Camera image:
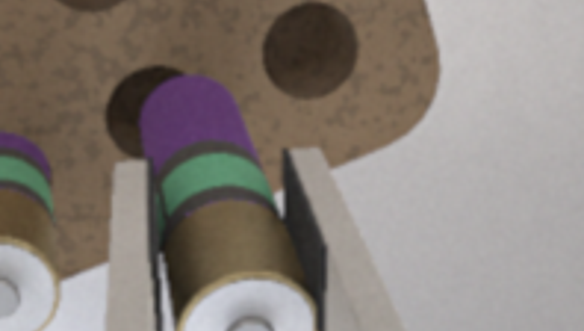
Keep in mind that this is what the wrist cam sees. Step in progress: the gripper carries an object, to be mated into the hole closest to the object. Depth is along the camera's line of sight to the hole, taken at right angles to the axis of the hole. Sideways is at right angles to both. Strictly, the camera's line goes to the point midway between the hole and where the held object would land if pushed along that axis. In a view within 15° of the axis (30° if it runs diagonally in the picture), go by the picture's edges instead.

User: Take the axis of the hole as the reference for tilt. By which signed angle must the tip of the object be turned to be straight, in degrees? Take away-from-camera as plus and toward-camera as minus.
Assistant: +4°
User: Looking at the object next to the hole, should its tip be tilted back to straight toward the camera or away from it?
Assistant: Its tip should be tilted back away from the camera.
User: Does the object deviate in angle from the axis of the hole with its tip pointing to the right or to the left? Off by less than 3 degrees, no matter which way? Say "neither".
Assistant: Right
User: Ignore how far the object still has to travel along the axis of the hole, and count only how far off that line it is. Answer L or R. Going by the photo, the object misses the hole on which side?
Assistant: R
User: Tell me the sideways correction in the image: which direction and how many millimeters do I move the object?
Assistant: Left, 4.0 mm
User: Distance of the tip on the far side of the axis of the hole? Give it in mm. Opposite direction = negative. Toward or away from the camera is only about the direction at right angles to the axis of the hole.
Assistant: 2.3
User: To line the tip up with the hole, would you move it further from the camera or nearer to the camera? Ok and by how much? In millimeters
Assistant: Nearer, 2.3 mm
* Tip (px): (189, 120)
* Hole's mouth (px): (156, 114)
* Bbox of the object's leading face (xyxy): [140, 74, 238, 164]
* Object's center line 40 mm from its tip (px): (233, 277)
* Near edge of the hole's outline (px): (134, 70)
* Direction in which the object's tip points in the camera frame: [-0.07, -0.49, 0.87]
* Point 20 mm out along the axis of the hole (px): (178, 166)
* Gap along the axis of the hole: 1.9 mm
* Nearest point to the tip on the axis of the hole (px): (158, 119)
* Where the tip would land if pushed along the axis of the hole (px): (187, 116)
